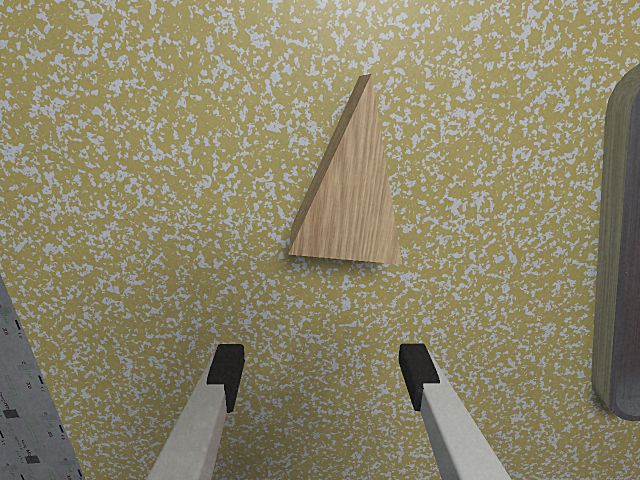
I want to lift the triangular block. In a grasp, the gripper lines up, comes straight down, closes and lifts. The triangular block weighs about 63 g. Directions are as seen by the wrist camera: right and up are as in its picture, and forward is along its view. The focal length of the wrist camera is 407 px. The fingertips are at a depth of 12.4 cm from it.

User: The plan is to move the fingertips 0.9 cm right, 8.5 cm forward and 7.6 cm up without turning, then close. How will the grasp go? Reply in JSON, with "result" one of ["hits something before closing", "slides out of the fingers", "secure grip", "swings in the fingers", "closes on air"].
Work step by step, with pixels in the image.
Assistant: Open fingertips: [292, 158] and [384, 159]
Their height above the table: 1.7 cm
Way in: clear.
The fingers overlap it by 2.8 cm from their tips.
Width at the pads: 2.7 cm
Once gripped, the pads press on it about 20° from head-on.
Weight: about 63 g
Center of mass: [349, 192], 1.6 cm horizontally from the middle of where it's gripped
The pads can hold that.
Answer: {"result": "secure grip"}
